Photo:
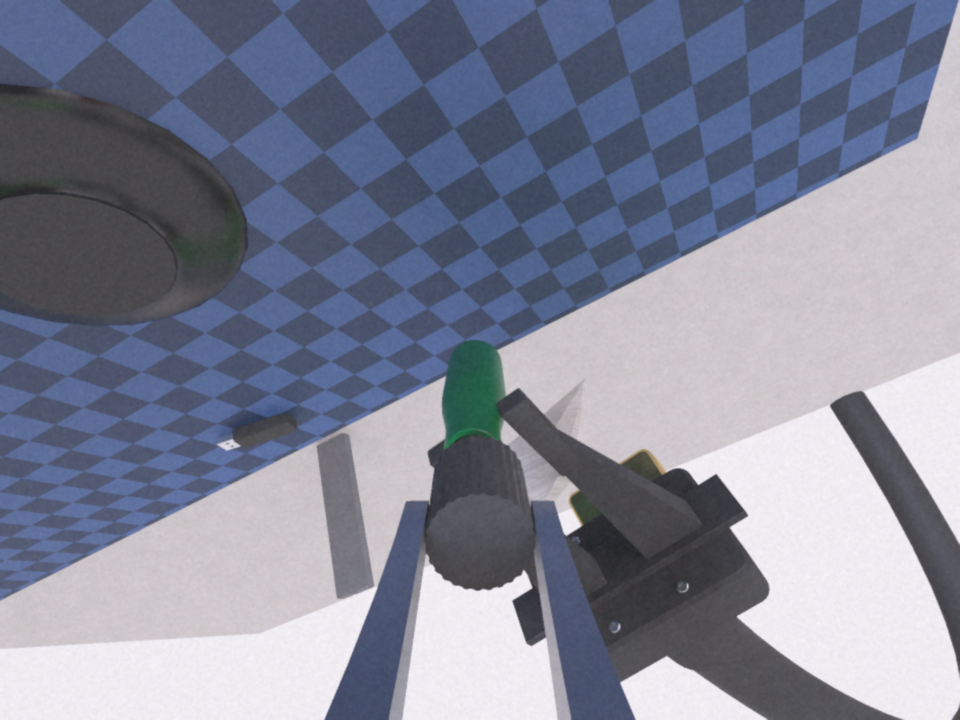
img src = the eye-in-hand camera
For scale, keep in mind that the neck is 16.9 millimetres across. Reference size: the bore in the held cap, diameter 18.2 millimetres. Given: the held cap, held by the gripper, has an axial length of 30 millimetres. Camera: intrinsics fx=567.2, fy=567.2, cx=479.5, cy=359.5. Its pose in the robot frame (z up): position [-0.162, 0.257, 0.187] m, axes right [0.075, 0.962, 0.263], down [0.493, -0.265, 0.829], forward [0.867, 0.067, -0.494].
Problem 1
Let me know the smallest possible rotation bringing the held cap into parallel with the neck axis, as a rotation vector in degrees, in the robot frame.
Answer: [1, 0, 1]

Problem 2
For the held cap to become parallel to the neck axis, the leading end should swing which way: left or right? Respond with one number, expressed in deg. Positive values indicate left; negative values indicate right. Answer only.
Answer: -1

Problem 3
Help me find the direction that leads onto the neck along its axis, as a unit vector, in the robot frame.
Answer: [0.69, 0.14, -0.71]

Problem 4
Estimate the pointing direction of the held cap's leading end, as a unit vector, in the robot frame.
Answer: [0.70, 0.12, -0.71]

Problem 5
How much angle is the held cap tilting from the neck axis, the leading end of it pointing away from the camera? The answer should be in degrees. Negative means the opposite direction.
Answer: 0

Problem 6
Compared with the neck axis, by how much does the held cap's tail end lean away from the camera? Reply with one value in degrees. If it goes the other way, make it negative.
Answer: 0
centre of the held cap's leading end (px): x=478, y=476
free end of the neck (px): x=472, y=456
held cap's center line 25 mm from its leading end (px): x=480, y=531
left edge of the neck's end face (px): x=442, y=456
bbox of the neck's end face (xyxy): [442, 429, 502, 483]
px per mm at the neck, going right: 3.6
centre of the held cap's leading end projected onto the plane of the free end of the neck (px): x=478, y=456
